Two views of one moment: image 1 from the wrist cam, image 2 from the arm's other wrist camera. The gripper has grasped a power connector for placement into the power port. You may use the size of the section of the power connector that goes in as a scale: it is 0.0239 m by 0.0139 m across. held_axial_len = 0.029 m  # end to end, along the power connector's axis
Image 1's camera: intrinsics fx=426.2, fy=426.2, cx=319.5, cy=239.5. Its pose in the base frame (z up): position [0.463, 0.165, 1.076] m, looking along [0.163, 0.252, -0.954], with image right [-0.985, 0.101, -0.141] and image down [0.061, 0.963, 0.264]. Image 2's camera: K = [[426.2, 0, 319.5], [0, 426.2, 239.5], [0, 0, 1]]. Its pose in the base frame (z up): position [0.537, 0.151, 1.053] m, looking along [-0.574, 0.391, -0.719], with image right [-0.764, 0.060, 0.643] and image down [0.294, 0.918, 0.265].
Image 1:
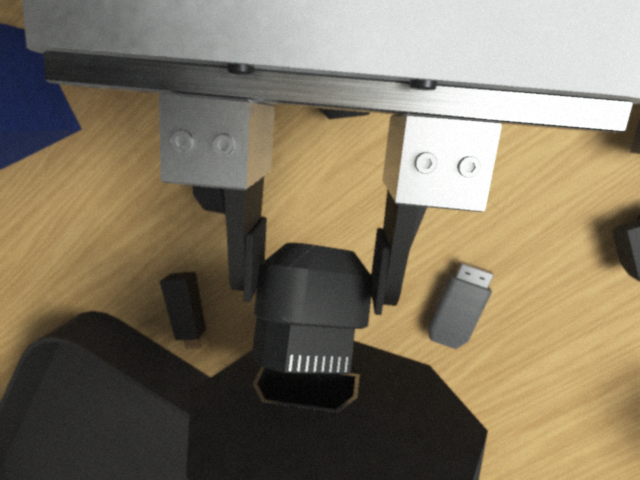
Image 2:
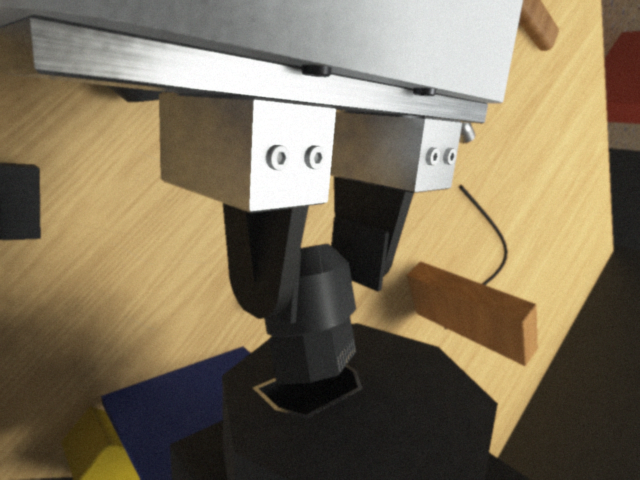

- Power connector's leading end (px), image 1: [306, 366]
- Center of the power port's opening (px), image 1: [305, 386]
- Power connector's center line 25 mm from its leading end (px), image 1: [318, 265]
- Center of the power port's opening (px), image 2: [314, 385]
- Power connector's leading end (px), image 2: [321, 365]
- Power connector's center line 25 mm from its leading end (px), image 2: [304, 265]
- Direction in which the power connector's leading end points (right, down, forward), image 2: [0.17, 0.99, 0.00]
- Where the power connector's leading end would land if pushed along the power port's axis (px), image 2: [319, 388]
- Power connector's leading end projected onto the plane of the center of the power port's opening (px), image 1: [304, 391]
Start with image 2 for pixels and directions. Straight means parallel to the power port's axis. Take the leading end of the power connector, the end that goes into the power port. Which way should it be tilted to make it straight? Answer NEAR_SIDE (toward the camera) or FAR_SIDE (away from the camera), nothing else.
FAR_SIDE
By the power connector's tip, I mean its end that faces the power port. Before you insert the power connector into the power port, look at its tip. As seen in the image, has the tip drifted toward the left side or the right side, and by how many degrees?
The right side, 13 degrees
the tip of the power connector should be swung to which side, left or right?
left
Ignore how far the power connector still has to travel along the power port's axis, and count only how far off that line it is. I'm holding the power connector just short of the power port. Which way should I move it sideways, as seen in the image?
Left.
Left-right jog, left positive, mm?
1 mm
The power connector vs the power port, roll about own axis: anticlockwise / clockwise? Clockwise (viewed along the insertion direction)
Anticlockwise
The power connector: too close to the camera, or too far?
Too close
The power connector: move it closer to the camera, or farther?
Farther
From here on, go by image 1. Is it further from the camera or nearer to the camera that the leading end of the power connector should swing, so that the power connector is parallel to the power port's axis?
Further
